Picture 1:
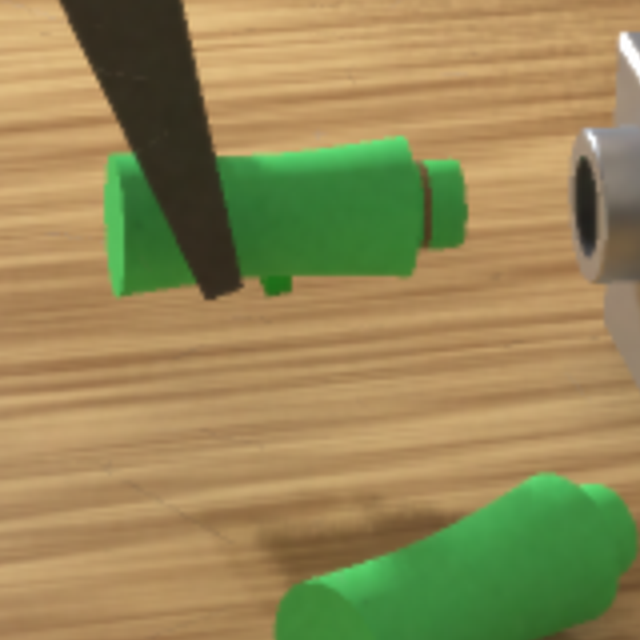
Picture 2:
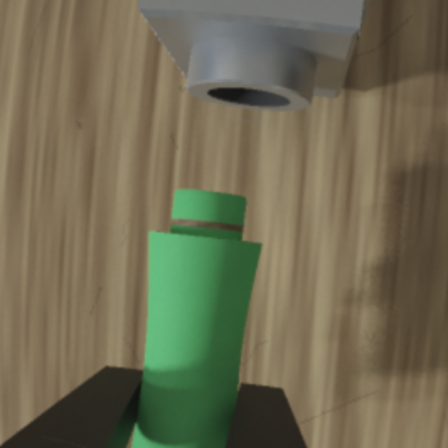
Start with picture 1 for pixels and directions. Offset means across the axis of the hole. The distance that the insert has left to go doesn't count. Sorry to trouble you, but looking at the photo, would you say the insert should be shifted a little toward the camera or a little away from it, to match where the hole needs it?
toward
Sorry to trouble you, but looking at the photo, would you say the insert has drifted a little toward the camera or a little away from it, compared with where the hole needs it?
away
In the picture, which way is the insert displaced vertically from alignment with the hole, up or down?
Up
